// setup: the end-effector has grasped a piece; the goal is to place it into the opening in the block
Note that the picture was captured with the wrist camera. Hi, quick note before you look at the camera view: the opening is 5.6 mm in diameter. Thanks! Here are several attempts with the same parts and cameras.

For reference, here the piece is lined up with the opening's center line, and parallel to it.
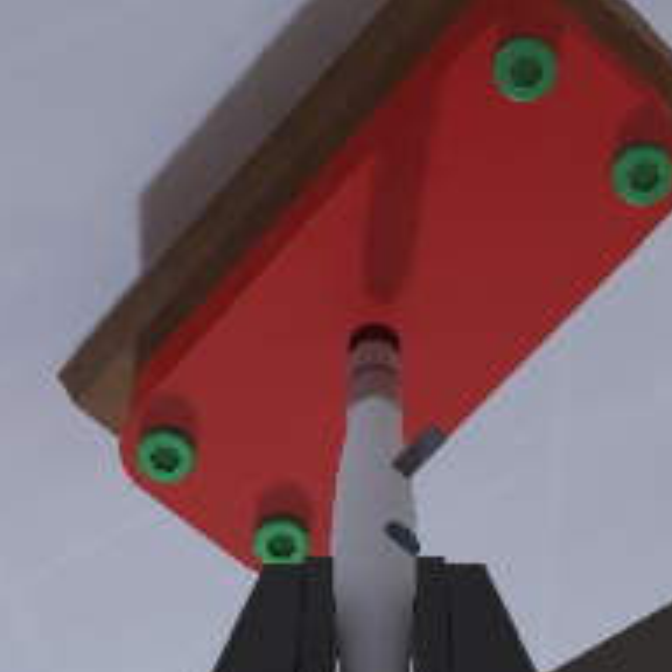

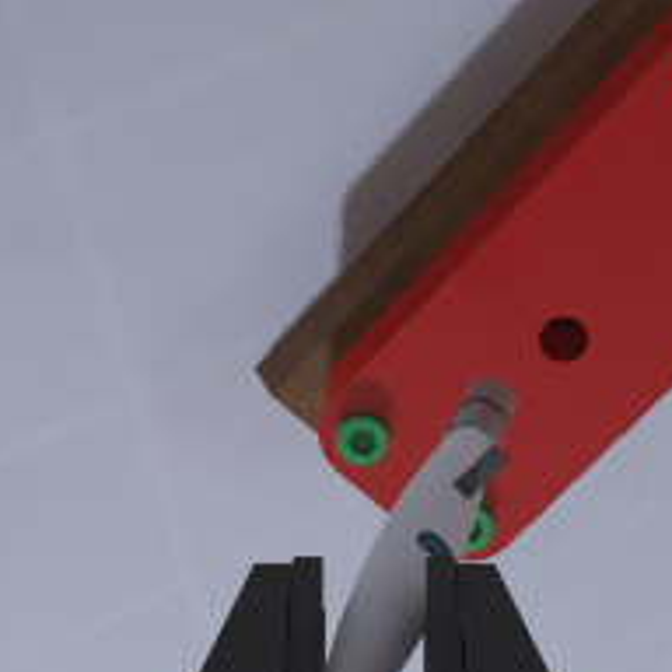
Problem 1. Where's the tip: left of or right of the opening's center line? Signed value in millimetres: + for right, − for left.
-8
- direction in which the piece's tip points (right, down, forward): [0.22, -0.34, 0.91]

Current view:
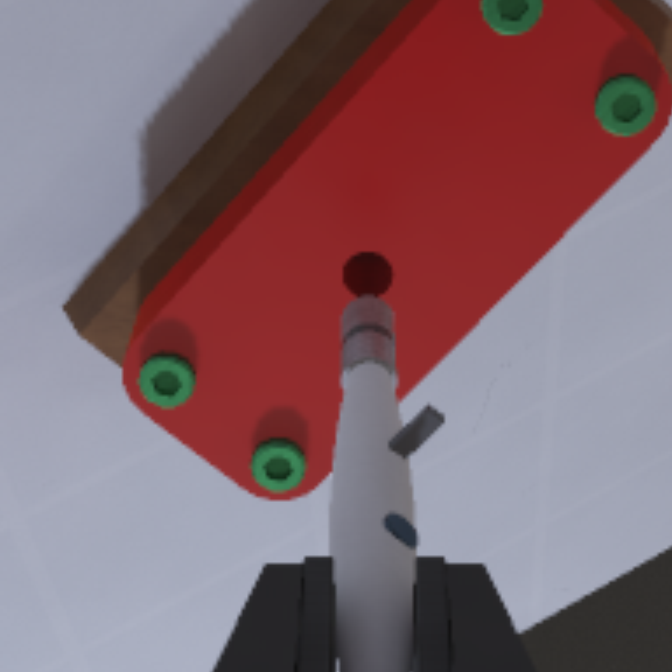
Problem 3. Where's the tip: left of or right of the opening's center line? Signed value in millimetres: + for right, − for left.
0
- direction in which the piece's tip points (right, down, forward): [-0.01, -0.51, 0.86]

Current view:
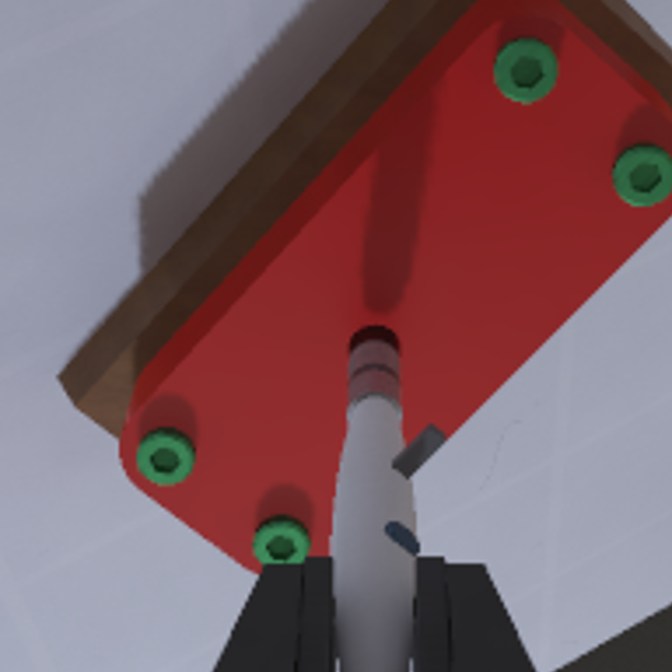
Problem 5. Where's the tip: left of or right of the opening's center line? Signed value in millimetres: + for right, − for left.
0
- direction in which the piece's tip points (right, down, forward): [0.00, -0.42, 0.91]

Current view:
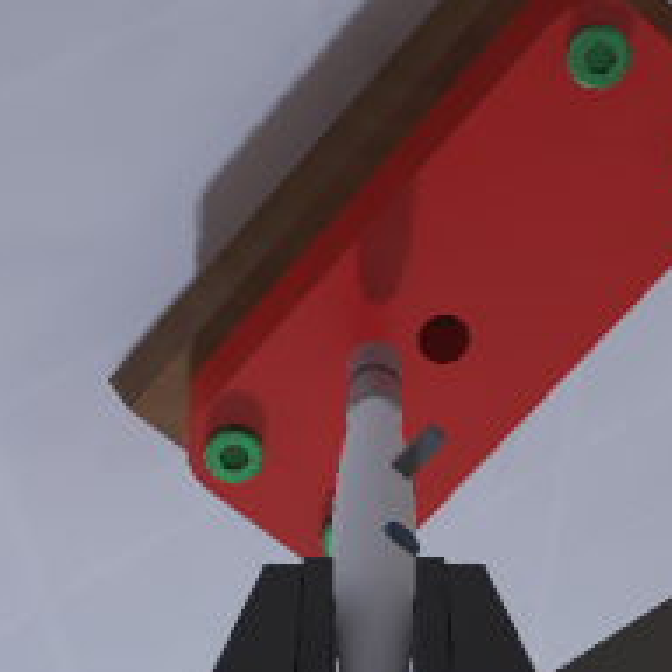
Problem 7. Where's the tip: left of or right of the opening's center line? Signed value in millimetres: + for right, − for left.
-8
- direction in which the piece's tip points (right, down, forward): [0.00, -0.42, 0.91]

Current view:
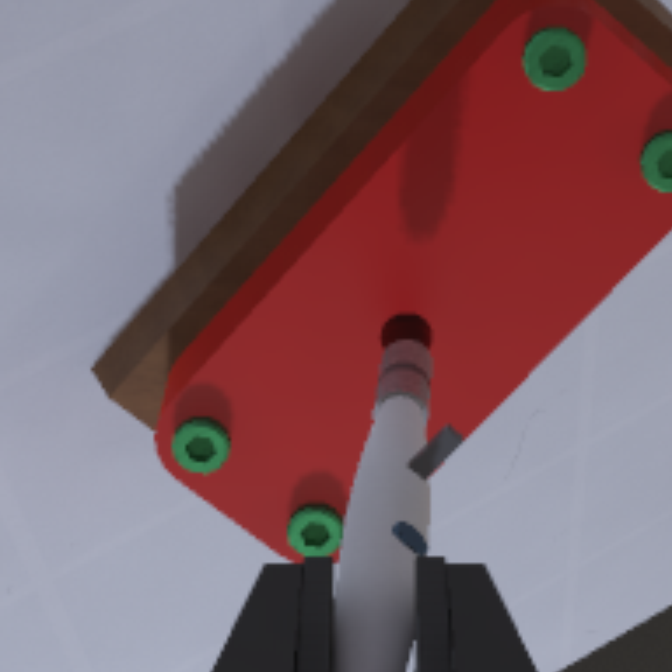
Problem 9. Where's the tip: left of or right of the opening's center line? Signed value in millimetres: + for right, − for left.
0
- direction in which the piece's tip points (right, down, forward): [0.07, -0.42, 0.91]

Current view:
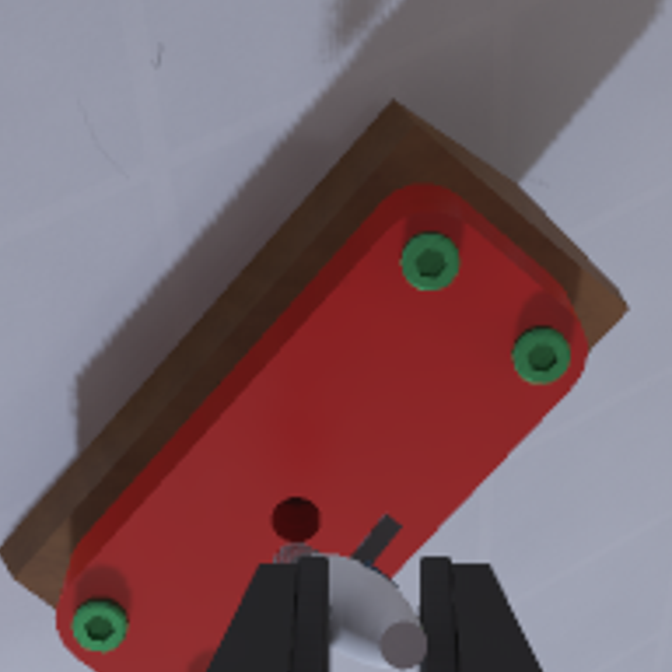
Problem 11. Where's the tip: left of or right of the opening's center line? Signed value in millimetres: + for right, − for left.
0
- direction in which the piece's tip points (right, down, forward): [-0.16, 0.01, 0.99]

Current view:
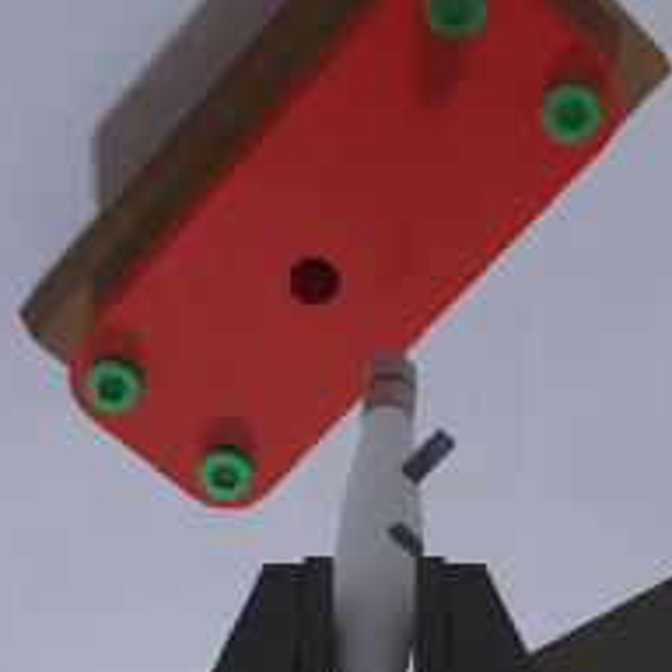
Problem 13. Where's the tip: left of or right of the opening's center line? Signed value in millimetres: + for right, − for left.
9
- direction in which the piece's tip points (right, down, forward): [0.03, -0.39, 0.92]
